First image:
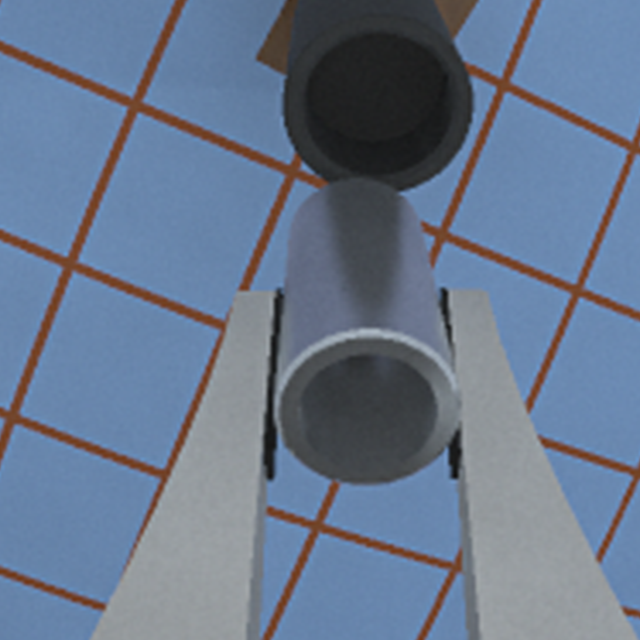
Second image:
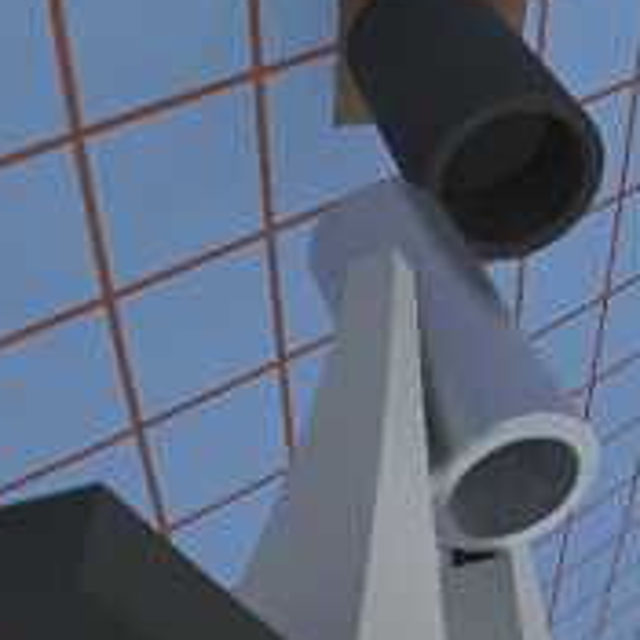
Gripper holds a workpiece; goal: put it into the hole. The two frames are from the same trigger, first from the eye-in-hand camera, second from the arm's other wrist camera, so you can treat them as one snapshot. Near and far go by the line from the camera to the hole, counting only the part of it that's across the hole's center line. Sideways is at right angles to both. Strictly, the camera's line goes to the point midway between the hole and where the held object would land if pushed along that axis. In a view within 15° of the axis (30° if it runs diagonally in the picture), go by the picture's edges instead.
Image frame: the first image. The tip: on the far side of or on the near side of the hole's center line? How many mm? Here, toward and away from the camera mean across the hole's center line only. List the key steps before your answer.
The first image: tip at (355, 241), hole at (378, 107)
The second image: tip at (379, 245), hole at (516, 182)
Let g be the gap along the axis, d the offset away from the first image's camera, and s the offset to the right in the first image
s ≈ -5.1 mm
In the first image it looks 18.6 mm out along the axis: 0.32 g + 0.95 d + 0.05 s = 18.6
In the second image it looks -3.1 mm out along the axis: 0.63 g + 0.01 d + 0.78 s = -3.1
Solving: g = 1.1 mm, d = 19.5 mm
=> 19.5 mm to the far side
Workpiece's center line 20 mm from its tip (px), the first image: (360, 303)
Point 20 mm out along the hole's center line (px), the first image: (387, 160)
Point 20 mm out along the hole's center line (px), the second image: (573, 268)
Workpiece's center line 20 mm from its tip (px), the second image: (429, 336)
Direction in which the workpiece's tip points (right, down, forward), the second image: [-0.34, -0.49, 0.80]
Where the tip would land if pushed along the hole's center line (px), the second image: (377, 240)
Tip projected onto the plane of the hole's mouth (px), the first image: (355, 238)
